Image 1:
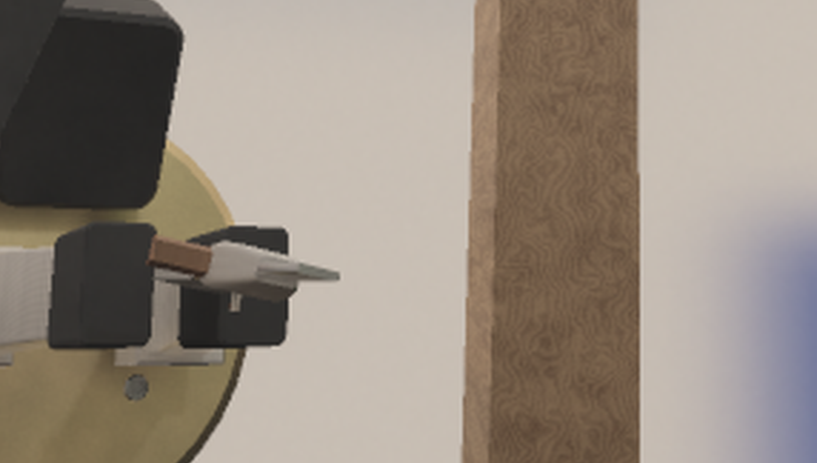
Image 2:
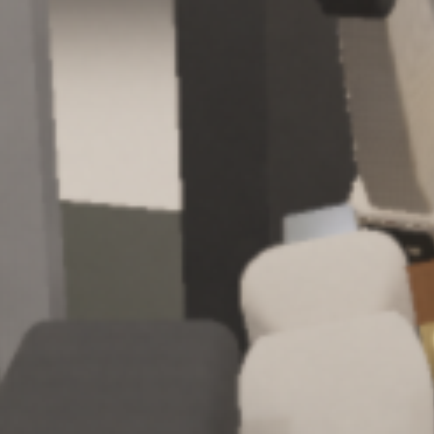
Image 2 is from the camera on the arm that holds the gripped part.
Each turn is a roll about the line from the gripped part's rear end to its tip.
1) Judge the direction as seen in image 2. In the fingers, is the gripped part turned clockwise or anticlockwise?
Anticlockwise

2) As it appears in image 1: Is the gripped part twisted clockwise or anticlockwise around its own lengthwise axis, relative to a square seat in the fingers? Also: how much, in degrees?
Clockwise, 11°
